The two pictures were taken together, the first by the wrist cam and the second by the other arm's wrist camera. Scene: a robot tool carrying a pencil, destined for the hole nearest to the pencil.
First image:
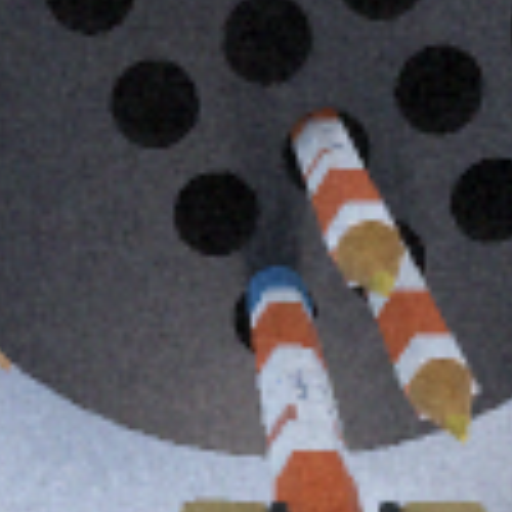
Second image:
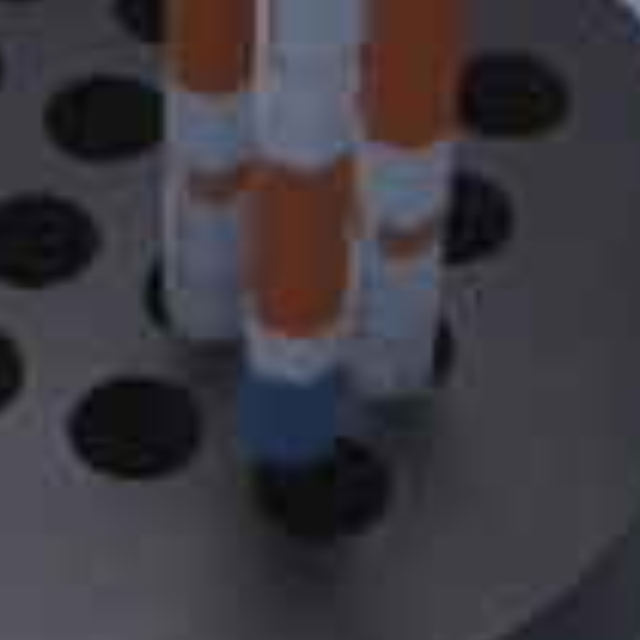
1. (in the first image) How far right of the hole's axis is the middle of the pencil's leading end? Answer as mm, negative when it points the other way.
+1.0
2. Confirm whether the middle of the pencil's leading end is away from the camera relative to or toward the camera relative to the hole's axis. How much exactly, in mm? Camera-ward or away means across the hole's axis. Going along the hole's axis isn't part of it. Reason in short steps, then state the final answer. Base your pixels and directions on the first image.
The first image: leading end at (276, 293), hole at (275, 318)
The second image: leading end at (289, 434), hole at (321, 485)
Let g be the gap along the axis, d the offset away from the first image's camera, and s the offset to the right in the first image
s ≈ 1.0 mm
In the first image it looks -3.6 mm out along the axis: 0.29 g + 0.96 d - 0.01 s = -3.6
In the second image it looks 4.5 mm out along the axis: 0.63 g - 0.45 d + 0.63 s = 4.5
Solving: g = 2.9 mm, d = -4.6 mm
So: Toward, 4.6 mm
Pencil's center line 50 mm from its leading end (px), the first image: (298, 405)
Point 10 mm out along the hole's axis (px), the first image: (278, 338)
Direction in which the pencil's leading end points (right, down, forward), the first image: [-0.01, -0.40, 0.92]
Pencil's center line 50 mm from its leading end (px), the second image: (308, 31)
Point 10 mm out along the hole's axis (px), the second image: (325, 414)
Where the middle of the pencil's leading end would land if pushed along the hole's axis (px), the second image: (288, 454)
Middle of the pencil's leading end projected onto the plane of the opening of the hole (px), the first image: (275, 288)
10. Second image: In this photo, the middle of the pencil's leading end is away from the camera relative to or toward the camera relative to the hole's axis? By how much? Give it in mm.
Away, 3.5 mm
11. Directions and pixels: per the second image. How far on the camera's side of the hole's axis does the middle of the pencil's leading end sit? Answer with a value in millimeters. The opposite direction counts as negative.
-3.5
